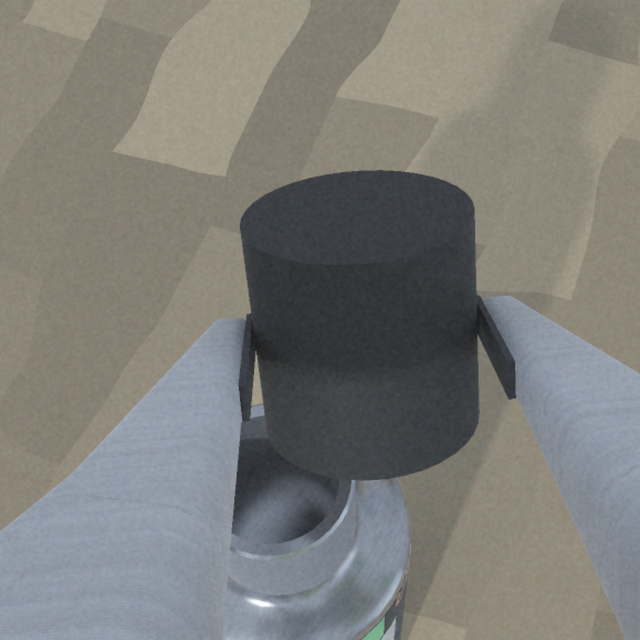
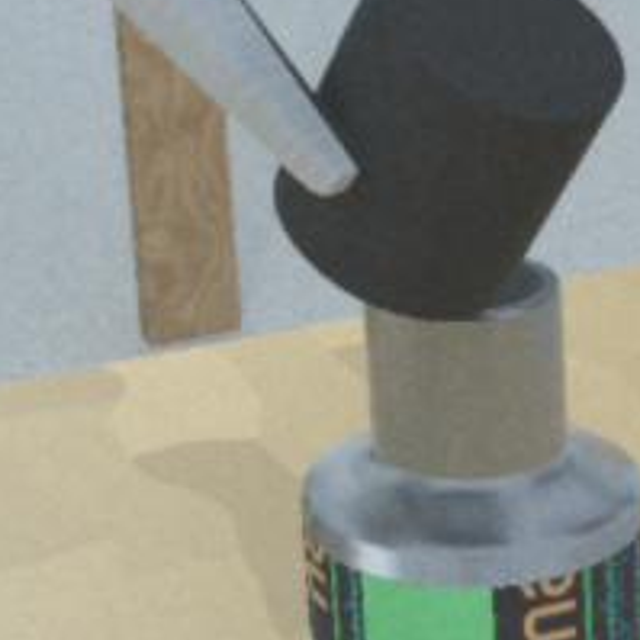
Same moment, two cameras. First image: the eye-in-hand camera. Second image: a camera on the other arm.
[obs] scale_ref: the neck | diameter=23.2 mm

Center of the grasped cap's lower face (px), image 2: (391,227)
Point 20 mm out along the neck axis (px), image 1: (259,421)
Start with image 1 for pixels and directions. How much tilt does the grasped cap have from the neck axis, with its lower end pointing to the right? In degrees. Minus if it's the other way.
0
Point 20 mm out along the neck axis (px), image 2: (452,116)
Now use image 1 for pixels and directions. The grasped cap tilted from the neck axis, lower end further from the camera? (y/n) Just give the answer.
No
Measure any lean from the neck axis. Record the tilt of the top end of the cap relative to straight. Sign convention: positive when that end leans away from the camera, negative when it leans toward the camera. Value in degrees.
34°
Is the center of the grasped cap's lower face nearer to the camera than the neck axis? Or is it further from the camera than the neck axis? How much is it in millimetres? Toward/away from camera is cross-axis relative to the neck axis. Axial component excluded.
Further, 3 mm
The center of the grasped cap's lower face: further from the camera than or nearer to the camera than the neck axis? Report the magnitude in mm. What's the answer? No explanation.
Further, 3 mm
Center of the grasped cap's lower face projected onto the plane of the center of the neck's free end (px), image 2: (397,323)
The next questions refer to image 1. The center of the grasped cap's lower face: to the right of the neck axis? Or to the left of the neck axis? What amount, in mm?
Right, 14 mm
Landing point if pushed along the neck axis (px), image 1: (372,448)
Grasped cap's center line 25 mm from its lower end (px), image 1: (359,245)
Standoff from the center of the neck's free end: 11 mm
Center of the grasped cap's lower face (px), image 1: (372,417)
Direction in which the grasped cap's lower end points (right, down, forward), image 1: [0.07, 0.88, 0.47]
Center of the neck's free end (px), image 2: (461,282)
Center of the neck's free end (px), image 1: (271,477)
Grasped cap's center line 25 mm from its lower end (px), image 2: (482,57)
